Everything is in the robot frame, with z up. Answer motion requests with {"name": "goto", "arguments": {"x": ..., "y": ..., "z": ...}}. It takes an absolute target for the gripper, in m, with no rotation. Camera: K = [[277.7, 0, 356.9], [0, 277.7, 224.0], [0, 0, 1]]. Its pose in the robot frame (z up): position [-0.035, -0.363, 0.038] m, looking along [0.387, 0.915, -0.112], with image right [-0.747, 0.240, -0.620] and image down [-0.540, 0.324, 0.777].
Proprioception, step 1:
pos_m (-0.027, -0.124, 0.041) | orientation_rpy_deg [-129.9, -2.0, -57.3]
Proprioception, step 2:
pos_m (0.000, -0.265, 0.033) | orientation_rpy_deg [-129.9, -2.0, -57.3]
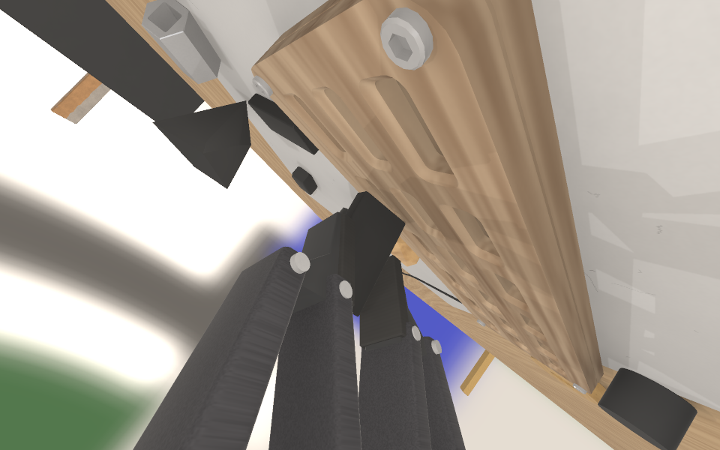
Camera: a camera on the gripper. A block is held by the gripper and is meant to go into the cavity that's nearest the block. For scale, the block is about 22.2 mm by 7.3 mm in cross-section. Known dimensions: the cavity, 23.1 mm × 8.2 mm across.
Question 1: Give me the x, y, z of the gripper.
(0.000, -0.265, 0.033)
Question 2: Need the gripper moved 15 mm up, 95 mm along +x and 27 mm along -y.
{"name": "goto", "arguments": {"x": 0.095, "y": -0.292, "z": 0.048}}
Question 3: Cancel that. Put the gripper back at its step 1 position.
{"name": "goto", "arguments": {"x": -0.027, "y": -0.124, "z": 0.041}}
